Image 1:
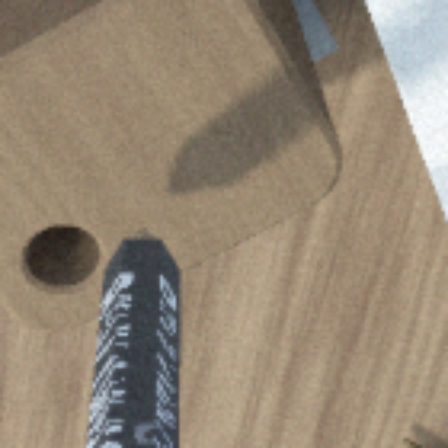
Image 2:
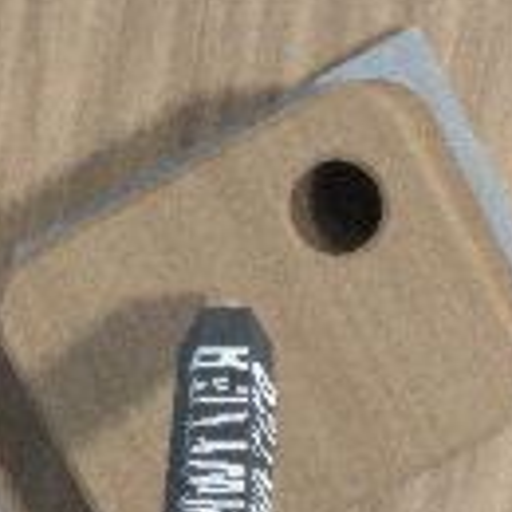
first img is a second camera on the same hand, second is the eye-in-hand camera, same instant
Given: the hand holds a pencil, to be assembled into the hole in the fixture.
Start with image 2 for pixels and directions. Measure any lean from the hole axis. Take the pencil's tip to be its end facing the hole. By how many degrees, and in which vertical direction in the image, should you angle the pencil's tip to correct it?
14° down

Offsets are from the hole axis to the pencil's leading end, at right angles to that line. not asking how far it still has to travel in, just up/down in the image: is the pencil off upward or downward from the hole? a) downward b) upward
a

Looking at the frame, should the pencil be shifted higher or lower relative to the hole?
Higher

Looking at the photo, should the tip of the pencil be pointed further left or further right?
It should be pointed further right.

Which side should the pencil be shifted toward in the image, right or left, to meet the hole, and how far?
Right, 9.8 mm

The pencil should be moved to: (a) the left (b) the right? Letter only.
b

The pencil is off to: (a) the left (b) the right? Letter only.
a
